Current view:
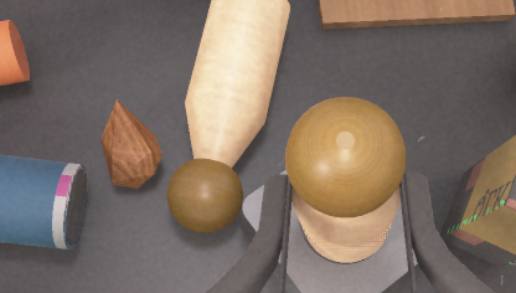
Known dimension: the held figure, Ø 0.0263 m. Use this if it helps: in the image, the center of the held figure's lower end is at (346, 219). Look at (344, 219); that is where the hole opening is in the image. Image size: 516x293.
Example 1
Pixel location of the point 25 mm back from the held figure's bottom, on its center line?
(346, 202)

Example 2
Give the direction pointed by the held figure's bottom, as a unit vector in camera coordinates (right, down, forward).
[0.01, 0.21, 0.98]

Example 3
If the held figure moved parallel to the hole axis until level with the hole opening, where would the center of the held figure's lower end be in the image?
(345, 220)

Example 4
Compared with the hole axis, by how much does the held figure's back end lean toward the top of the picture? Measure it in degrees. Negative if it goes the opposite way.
-1

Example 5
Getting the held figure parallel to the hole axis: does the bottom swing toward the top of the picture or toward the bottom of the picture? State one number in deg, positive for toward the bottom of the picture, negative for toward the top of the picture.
1

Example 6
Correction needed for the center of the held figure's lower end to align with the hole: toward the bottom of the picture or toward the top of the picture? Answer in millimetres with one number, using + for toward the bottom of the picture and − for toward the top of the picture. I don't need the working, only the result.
-0.4

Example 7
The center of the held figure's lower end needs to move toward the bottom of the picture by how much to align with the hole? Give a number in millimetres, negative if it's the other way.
-0.4

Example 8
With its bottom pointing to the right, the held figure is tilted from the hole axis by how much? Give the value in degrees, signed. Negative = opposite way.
10

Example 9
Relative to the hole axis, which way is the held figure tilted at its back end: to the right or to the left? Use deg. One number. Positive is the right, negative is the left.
-10

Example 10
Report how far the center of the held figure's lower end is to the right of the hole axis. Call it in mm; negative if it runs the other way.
0.2
